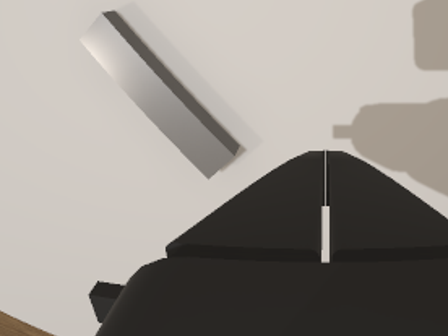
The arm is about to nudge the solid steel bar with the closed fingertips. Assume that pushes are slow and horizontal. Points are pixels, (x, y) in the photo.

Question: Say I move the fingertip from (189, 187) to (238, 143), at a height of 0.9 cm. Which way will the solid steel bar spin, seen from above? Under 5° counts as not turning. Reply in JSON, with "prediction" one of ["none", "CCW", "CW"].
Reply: {"prediction": "CCW"}
